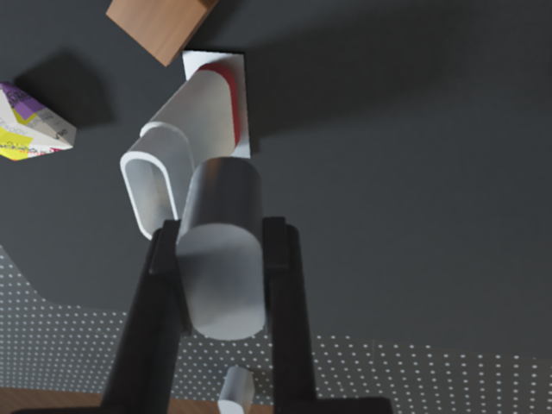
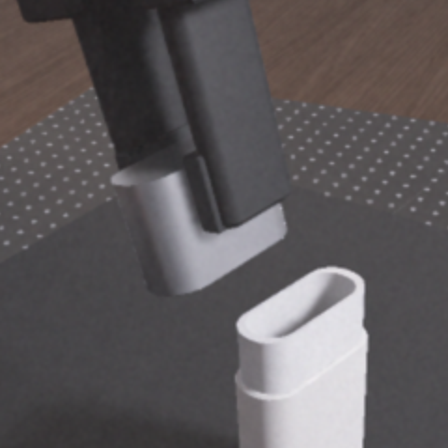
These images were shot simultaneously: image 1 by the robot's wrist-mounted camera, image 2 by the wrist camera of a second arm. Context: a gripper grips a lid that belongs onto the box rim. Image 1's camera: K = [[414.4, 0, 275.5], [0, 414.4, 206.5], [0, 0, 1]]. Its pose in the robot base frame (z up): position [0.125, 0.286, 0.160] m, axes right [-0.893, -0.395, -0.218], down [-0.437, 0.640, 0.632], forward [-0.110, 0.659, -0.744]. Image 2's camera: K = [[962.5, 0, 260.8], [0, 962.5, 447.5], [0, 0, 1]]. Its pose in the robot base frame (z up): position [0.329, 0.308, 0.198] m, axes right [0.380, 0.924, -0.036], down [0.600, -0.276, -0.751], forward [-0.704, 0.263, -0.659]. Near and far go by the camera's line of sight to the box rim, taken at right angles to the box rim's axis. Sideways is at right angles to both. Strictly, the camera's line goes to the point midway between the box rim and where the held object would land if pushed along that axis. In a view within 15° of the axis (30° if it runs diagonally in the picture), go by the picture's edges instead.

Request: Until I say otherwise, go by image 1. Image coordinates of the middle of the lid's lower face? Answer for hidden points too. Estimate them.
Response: (230, 216)
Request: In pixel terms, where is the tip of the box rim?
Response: (152, 202)
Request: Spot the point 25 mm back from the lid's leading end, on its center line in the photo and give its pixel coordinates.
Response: (224, 279)
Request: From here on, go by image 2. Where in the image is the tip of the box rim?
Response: (302, 303)
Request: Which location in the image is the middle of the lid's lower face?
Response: (218, 258)
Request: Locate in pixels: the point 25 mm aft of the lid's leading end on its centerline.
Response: (191, 163)
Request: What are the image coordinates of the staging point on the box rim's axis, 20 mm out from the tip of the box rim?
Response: (301, 229)
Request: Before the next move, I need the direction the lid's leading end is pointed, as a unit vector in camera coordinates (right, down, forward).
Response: [0.24, 0.81, 0.53]
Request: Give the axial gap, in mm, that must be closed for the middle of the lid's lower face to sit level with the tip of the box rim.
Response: 3 mm
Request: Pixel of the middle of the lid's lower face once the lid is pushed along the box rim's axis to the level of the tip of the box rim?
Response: (219, 268)
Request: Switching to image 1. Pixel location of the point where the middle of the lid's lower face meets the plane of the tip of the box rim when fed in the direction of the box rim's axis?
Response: (233, 210)
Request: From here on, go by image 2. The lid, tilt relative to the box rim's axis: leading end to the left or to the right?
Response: Right
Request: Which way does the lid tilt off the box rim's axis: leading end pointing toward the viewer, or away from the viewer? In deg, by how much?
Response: Toward, 9°
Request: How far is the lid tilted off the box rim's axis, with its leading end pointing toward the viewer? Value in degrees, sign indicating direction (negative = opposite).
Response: 9
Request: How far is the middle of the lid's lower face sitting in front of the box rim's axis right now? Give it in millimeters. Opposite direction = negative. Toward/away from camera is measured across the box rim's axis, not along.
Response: -18
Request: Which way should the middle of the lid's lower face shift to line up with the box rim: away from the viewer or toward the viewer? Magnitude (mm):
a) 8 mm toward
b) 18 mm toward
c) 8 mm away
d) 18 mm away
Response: b
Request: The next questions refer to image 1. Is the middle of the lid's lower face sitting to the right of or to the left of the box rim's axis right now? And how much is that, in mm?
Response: Right, 23 mm
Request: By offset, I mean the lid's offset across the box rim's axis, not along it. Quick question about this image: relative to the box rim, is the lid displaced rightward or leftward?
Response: It's displaced rightward.
